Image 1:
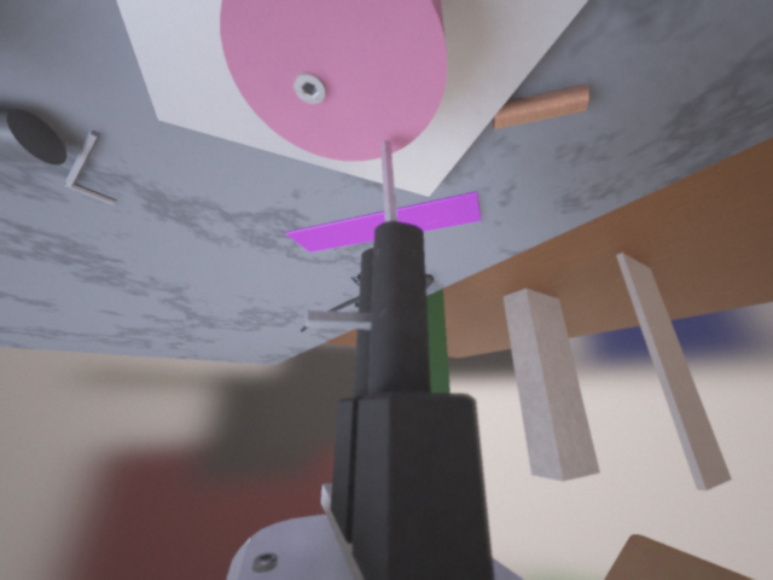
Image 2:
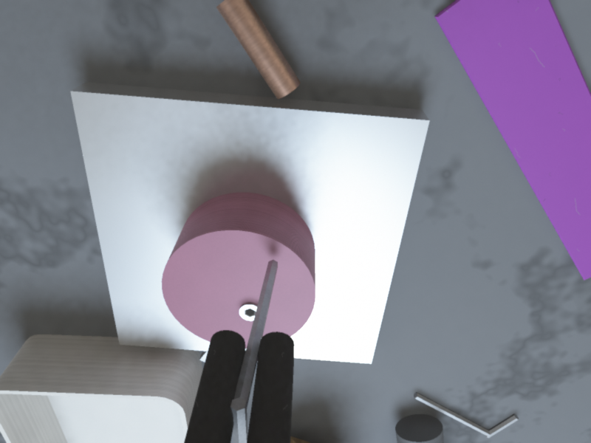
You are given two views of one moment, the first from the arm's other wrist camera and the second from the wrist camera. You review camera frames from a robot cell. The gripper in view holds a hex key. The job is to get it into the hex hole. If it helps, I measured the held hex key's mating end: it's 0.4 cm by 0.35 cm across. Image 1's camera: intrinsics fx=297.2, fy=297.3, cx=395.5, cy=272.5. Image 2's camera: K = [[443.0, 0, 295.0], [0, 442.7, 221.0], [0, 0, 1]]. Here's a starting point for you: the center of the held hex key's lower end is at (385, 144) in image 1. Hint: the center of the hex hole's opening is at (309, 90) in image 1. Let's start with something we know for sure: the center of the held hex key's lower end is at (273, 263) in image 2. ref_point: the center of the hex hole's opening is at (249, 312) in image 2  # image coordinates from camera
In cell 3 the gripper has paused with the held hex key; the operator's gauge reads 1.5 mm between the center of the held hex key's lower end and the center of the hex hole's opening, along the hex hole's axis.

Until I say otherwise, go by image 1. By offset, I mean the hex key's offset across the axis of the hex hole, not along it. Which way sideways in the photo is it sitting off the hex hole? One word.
right

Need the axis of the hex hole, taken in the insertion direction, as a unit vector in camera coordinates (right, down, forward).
[0.00, -0.91, 0.41]

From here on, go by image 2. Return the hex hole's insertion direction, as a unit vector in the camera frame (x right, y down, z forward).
[0.03, -0.53, 0.85]

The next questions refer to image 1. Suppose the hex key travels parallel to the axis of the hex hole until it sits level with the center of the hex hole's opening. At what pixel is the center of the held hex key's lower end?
(385, 140)

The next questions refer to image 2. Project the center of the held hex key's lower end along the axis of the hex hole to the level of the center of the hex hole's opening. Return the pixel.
(273, 261)

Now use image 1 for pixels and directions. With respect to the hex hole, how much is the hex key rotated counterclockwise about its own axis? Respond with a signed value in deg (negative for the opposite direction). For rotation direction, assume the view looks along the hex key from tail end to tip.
3

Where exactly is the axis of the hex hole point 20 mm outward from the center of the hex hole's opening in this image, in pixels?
(300, 140)

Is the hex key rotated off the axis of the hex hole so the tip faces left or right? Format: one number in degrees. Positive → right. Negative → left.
-3

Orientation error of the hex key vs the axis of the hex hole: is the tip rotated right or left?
Left

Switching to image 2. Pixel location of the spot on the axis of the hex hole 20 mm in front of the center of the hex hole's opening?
(243, 351)

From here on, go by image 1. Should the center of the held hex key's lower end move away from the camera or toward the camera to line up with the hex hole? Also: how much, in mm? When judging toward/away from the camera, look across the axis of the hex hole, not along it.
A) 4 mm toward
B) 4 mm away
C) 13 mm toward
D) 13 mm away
C

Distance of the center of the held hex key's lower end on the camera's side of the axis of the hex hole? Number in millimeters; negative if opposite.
-13

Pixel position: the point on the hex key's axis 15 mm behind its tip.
(388, 176)

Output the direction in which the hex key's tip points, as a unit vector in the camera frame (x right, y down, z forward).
[-0.07, -0.89, 0.44]

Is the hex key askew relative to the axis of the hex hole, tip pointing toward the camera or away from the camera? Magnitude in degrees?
Away, 3 degrees

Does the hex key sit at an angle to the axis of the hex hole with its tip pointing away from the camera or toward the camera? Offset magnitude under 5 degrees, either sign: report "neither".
neither
